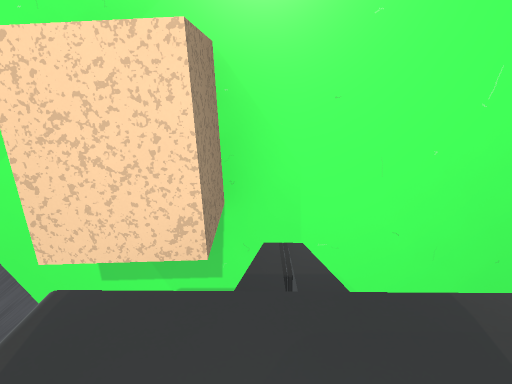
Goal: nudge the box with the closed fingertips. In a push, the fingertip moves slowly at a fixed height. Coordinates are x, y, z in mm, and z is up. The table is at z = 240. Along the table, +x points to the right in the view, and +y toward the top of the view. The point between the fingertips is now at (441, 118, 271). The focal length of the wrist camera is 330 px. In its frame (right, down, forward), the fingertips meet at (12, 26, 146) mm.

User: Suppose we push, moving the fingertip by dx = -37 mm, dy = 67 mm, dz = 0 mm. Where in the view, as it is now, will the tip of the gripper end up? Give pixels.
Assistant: (190, 92)

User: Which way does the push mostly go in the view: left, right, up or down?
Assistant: up

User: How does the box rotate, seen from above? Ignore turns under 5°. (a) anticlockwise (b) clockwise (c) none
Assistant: a

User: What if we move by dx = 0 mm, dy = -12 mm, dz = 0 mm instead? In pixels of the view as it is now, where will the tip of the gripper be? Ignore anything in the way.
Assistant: (282, 274)
